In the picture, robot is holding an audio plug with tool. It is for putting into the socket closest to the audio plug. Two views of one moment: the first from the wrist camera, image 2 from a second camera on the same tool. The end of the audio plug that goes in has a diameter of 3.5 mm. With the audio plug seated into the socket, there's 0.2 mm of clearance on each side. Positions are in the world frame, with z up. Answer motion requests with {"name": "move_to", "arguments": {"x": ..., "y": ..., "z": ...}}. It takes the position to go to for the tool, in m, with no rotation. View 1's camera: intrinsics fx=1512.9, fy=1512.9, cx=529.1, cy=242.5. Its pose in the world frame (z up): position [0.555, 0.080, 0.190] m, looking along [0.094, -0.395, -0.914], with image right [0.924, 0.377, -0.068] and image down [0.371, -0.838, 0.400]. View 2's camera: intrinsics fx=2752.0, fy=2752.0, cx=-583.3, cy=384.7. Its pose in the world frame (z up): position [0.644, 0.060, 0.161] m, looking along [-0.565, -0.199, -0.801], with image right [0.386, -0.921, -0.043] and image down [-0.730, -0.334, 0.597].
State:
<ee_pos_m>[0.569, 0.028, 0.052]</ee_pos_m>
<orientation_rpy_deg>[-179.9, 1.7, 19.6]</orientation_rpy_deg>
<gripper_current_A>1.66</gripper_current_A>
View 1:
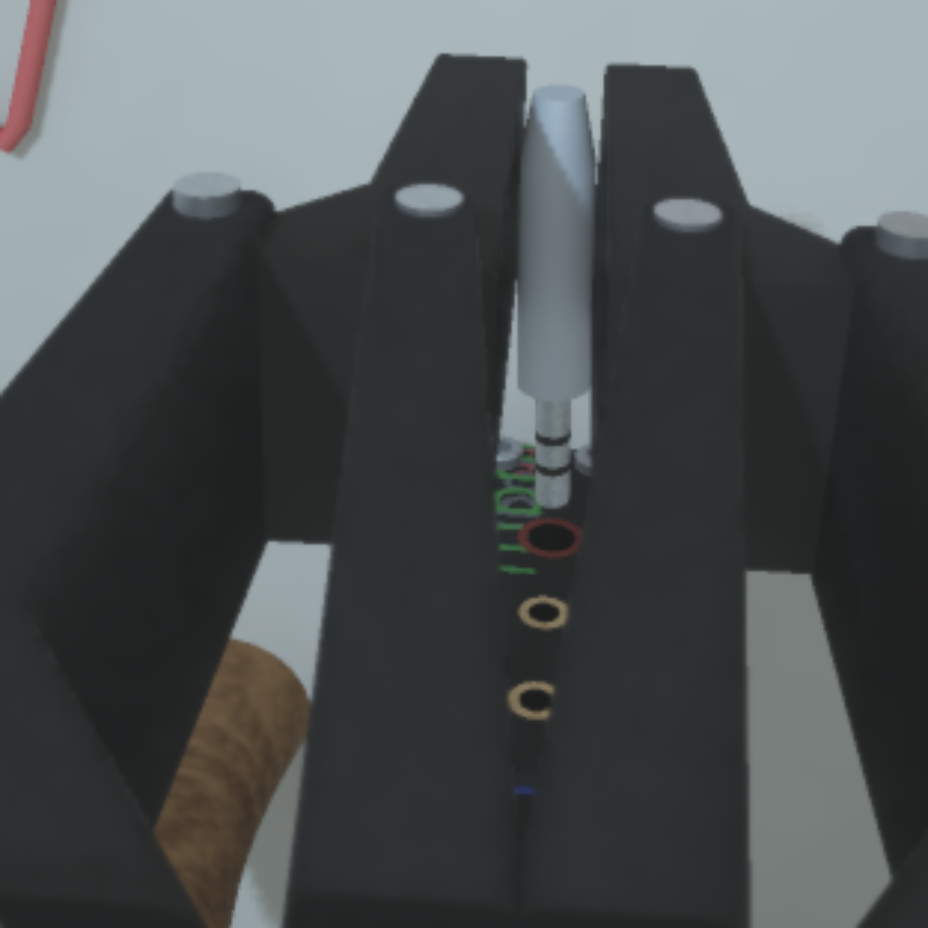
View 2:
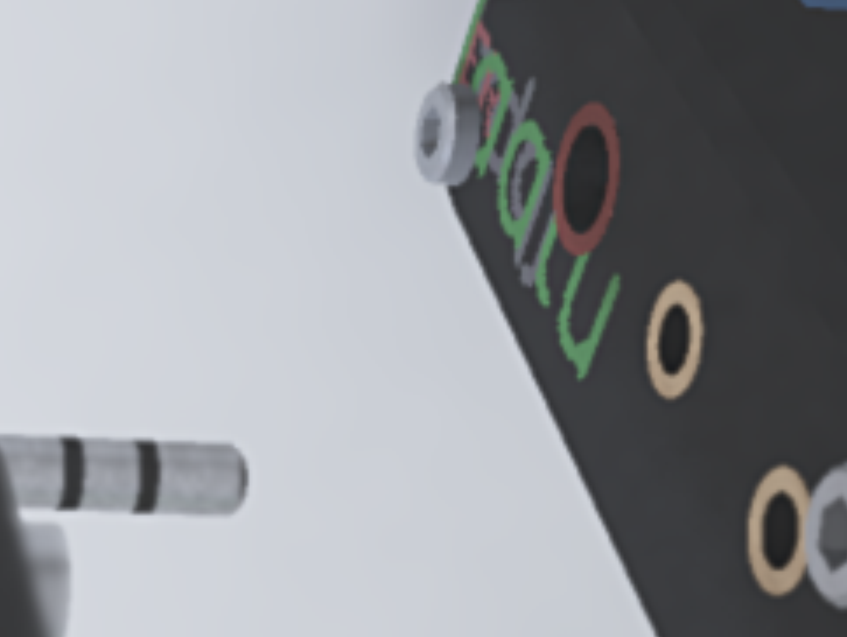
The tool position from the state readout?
[0.569, 0.028, 0.052]
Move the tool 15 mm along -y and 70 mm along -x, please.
{"name": "move_to", "arguments": {"x": 0.499, "y": 0.013, "z": 0.052}}
